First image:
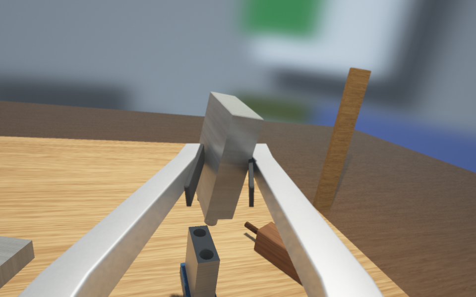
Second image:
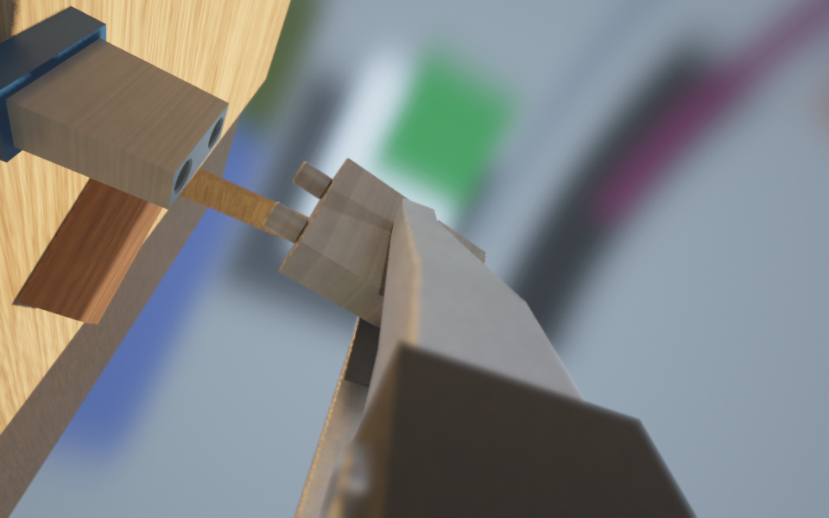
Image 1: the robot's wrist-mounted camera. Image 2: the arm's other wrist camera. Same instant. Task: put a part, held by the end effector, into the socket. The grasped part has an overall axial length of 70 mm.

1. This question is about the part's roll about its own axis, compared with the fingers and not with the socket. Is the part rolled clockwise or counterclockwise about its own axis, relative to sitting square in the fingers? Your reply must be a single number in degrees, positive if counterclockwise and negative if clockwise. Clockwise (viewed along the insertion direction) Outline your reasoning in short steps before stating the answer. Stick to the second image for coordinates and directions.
Across its tip, its midline runs from x=280, y=198 to x=289, y=182
Square in the fingers, that would run from x=278, y=200 to x=290, y=180
So it's rolled about 22° counterclockwise
Answer: 22
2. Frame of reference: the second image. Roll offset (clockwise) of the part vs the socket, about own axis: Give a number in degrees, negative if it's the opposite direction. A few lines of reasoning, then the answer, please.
Across its tip, its midline runs from x=280, y=198 to x=289, y=182
Matched to the socket, that would run from x=279, y=198 to x=289, y=182
So it's rolled about 1° counterclockwise
Answer: -1
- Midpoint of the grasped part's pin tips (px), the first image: x=206, y=210
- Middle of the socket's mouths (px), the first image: x=203, y=242
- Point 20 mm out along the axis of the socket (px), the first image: x=206, y=216
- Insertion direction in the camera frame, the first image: [-0.14, 0.94, 0.31]
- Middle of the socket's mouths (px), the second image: x=200, y=153
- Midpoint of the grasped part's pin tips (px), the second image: x=284, y=190
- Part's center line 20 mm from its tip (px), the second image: x=342, y=227
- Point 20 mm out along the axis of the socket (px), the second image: x=270, y=185
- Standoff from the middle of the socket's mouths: 24.1 mm
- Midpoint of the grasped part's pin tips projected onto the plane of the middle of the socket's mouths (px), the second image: x=200, y=152
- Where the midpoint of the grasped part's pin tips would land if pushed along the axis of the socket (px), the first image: x=202, y=242
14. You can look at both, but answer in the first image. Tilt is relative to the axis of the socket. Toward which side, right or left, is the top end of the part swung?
right
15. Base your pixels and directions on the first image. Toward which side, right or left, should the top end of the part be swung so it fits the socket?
left
